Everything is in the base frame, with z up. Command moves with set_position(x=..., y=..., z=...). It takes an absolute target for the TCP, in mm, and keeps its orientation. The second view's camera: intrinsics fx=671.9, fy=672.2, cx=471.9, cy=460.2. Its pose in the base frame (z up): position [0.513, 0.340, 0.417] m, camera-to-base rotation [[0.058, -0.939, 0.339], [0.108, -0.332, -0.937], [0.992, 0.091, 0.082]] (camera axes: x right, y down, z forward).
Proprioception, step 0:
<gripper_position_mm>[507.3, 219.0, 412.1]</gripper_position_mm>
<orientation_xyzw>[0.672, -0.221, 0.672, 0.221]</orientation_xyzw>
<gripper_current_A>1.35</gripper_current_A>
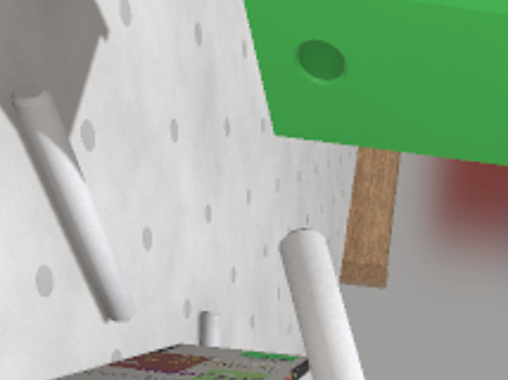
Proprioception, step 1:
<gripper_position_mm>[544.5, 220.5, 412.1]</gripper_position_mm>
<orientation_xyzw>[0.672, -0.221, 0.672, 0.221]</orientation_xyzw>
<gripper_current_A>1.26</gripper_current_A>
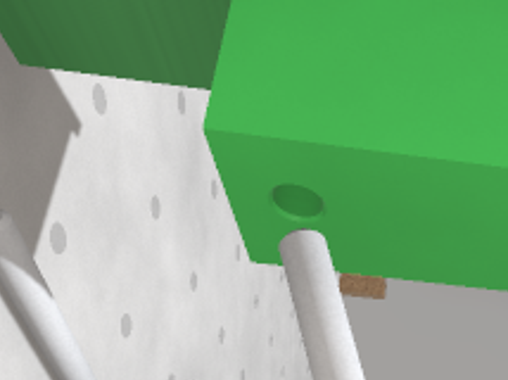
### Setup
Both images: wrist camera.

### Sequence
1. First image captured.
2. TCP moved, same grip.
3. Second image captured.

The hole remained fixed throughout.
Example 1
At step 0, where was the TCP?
[507.3, 219.0, 412.1]
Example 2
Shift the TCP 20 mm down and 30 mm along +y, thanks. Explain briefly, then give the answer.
Now at [544.5, 220.5, 412.1]
Move by [0.0, 30.0, -20.0]
x: 544.5 + 0.0 = 544.5
y: 220.5 + 30.0 = 250.5
z: 412.1 - 20.0 = 392.1
Answer: set_position(x=544.5, y=250.5, z=392.1)
